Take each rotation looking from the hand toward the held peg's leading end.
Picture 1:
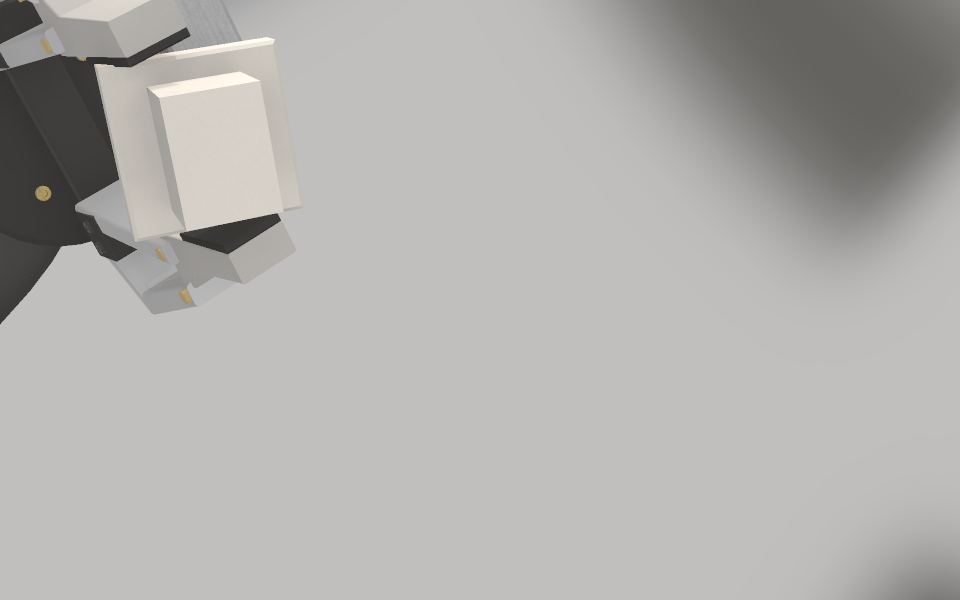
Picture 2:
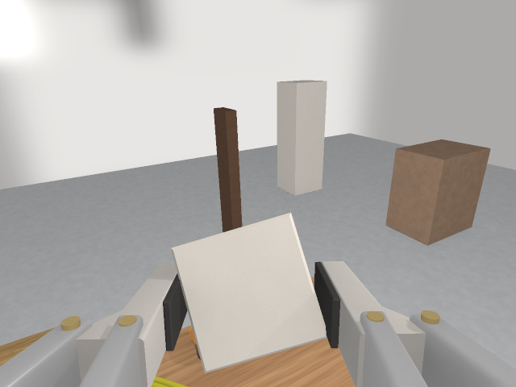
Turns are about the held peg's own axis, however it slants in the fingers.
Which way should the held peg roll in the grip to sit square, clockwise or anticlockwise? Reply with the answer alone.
Clockwise
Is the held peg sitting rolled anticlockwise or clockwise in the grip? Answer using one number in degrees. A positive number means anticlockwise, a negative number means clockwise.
16
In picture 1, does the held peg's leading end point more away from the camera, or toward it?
Toward
